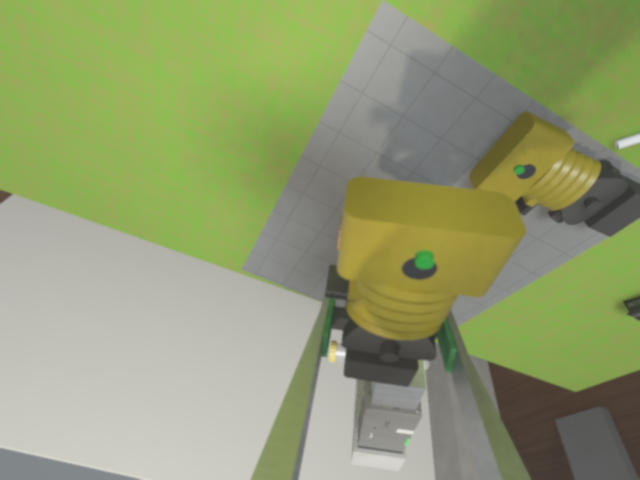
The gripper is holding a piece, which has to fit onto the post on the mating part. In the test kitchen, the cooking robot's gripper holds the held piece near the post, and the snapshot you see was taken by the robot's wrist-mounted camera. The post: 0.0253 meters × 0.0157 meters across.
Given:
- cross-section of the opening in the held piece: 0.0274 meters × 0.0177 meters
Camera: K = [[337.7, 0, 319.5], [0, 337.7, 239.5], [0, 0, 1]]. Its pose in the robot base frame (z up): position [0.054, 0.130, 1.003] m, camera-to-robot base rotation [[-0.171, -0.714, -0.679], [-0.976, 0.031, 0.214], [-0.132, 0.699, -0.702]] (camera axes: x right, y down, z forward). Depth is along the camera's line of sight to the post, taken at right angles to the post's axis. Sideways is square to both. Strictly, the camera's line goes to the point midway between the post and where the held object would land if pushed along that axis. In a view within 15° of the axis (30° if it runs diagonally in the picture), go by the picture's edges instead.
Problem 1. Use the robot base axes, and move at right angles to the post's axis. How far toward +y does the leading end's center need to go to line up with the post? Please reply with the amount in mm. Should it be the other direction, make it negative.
-12.5
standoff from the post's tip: 1.2 mm

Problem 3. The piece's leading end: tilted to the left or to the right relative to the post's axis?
left

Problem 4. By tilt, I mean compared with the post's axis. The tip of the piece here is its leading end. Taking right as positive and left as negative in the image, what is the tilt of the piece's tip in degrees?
-4°

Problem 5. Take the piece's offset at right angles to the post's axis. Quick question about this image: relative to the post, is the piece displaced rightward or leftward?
It's displaced leftward.
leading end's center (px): (376, 359)
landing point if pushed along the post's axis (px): (376, 360)
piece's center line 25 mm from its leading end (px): (384, 336)
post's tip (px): (400, 371)

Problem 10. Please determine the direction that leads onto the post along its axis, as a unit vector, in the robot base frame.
[-0.99, 0.15, 0.00]

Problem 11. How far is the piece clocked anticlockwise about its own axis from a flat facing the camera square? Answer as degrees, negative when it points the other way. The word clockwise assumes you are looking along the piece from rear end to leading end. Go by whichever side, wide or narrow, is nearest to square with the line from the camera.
16
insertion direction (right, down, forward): [0.02, 0.71, 0.70]

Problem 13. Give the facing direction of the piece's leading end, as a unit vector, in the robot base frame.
[-0.98, 0.21, 0.00]

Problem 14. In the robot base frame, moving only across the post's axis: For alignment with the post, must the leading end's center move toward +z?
yes
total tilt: 4 degrees
